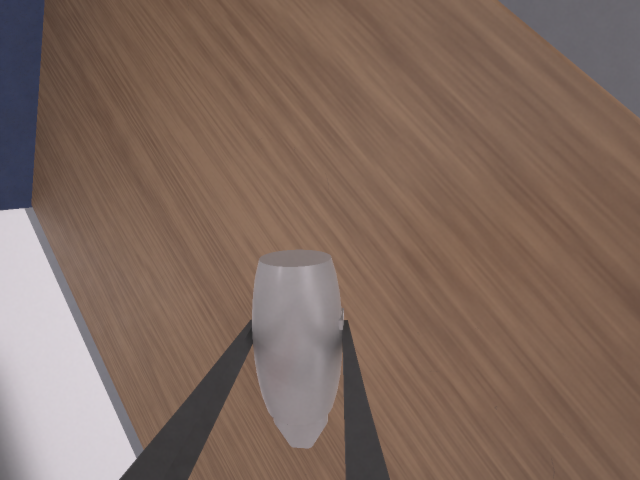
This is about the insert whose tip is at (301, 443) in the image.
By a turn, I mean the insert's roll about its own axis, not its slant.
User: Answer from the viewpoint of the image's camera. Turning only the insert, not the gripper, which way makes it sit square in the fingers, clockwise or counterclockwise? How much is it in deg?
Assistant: counterclockwise, 3°
